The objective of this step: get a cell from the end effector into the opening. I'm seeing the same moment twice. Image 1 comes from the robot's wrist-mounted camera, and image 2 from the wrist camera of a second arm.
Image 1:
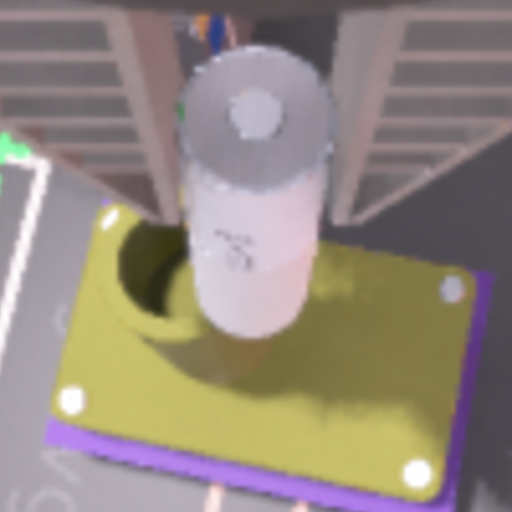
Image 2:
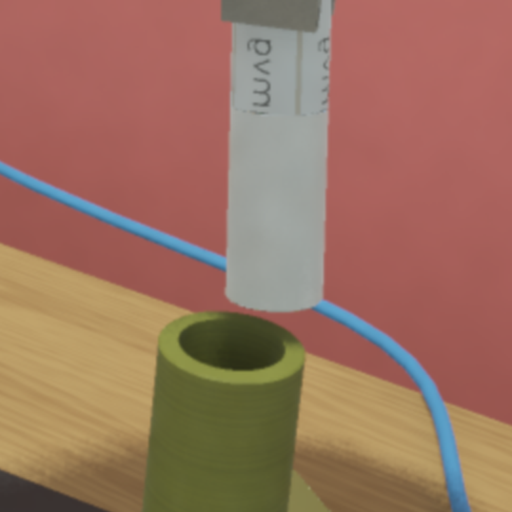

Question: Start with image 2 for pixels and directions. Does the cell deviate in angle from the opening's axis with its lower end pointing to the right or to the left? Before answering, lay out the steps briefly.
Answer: Lower end at (274, 296)
30 mm back along its center line: (278, 140)
If it were straight, that would be at (290, 146)
The difference has a component of 12.7 px to the left
At about 5.39 px/mm, that's 12.7 / 5.39 = 2.4 mm
Its top leans asin(2.4 / 30) = 5° that way, so its lower end points to the right
Answer: Right

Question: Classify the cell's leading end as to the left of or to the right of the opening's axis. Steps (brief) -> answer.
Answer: Lower end at (274, 296), opening at (231, 344)
Gap along the axis ≈ 4.2 mm
Pushed straight in, it lands at (271, 317)
Its miss has a component of 36.8 px to the right
Scale that way ≈ 5.41 px/mm
Offset = 36.8 / 5.41 = 6.8 mm
Answer: Right

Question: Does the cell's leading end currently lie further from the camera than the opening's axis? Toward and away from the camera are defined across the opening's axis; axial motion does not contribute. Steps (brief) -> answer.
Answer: Image 2: lower end at (274, 296), opening at (231, 344)
Image 1: lower end at (251, 284), opening at (173, 262)
Let g be the gap along the axis, d the offset away from image 2's camera, and s the offset to the right in image 2
s ≈ 6.8 mm
In image 2 it looks 9.5 mm out along the axis: 0.89 g + 0.45 d - 0.01 s = 9.5
In image 1 it looks 8.5 mm across the axis (right is positive): 0.9 d - 0.44 s = 8.5
Solving: g = 4.3 mm, d = 12.8 mm
Answer: Yes

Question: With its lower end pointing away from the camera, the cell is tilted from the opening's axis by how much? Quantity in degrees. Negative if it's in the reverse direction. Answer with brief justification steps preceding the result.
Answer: If it were straight, the cell would be seen about 65° from end-on
It's seen about 71° from end-on
Its top leans 71 - 65 = 6° further from the camera, so its lower end points nearer to the camera
Answer: -6
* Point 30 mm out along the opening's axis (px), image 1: (142, 218)
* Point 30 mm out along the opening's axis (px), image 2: (248, 187)
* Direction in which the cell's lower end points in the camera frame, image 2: [-0.02, 1.00, 0.08]
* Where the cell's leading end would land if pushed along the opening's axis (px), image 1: (253, 289)

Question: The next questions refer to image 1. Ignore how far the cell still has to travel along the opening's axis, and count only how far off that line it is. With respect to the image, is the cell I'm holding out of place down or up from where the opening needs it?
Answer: down

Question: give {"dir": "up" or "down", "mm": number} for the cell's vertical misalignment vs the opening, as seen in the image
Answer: {"dir": "down", "mm": 4.8}
